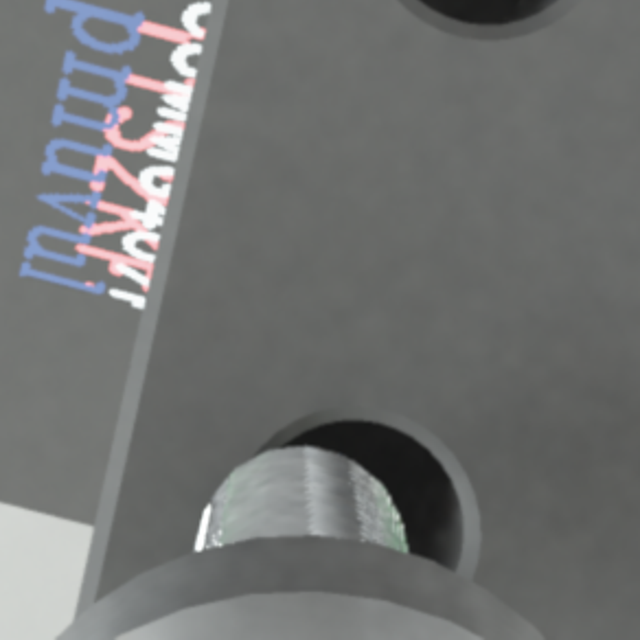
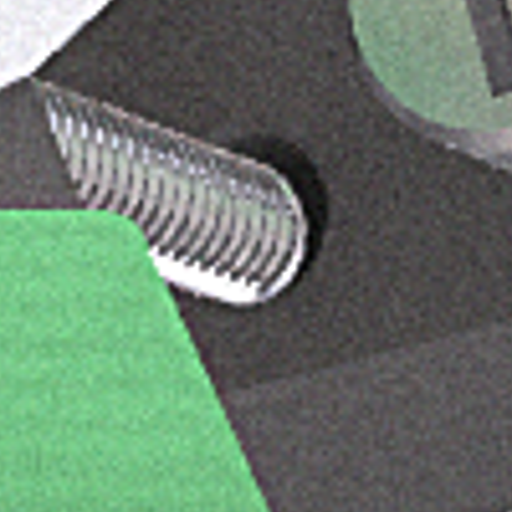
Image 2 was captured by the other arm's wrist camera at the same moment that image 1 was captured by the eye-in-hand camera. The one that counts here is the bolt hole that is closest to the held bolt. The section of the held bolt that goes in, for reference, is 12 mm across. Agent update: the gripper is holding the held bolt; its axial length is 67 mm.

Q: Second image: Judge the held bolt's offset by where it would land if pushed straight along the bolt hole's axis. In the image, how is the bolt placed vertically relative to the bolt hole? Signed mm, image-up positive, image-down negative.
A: -2.1 mm

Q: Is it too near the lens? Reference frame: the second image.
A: Yes

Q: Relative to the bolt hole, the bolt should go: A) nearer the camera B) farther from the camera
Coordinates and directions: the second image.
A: B

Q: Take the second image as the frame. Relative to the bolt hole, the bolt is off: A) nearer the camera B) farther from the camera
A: A
